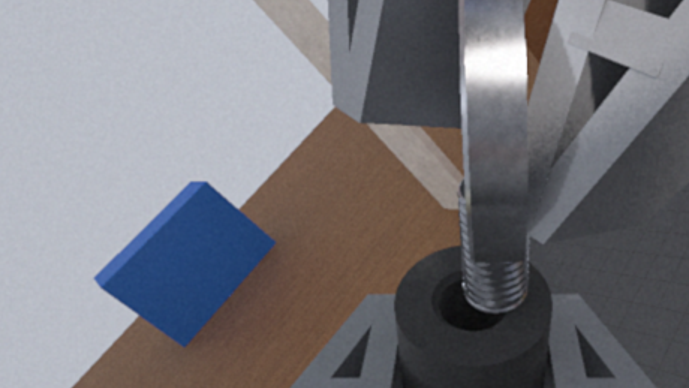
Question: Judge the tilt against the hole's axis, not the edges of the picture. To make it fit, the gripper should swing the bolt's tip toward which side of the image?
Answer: Left
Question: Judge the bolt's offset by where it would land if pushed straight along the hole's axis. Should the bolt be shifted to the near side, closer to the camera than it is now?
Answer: Yes
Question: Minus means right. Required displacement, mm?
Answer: 2.1 mm
